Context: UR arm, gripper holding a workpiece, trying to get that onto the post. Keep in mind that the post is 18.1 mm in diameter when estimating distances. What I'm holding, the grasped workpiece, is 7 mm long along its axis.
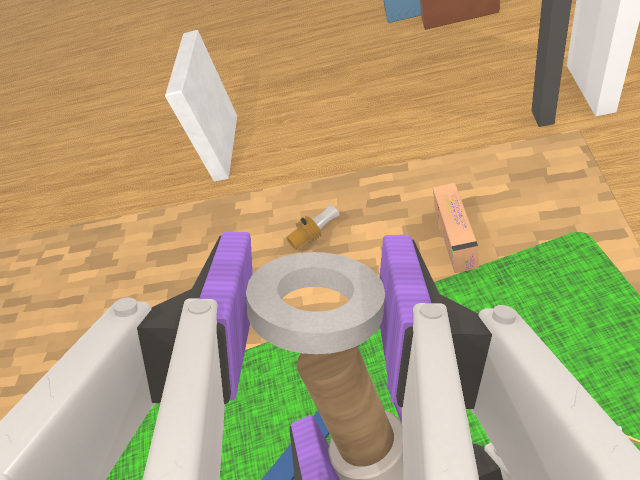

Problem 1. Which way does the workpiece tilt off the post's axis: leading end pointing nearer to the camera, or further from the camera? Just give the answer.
Further
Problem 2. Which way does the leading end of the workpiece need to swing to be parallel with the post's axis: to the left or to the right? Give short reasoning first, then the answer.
Leading end at [315, 308]
10 mm back along its center line: [316, 276]
If it were straight, that would be at [301, 278]
The difference has a component of 13.6 px to the right
At about 3.96 px/mm, that's 13.6 / 3.96 = 3.4 mm
Its back end leans asin(3.4 / 10) = 20° that way, so its leading end points to the left
=> Right
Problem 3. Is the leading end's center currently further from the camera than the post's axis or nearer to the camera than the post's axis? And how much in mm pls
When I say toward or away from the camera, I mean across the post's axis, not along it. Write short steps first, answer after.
Leading end at [315, 308], post at [326, 355]
Gap along the axis ≈ 17.4 mm
Pushed straight on, it lands at [337, 356]
Its miss has a component of 4.8 px nearer to the camera
Scale that way ≈ 2.32 px/mm
Offset = 4.8 / 2.32 = 2.1 mm
=> 2.1 mm nearer
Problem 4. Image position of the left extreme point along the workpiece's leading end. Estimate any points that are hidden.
[248, 319]
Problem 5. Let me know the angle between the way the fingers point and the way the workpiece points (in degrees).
90
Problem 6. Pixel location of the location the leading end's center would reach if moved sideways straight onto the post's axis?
[304, 308]
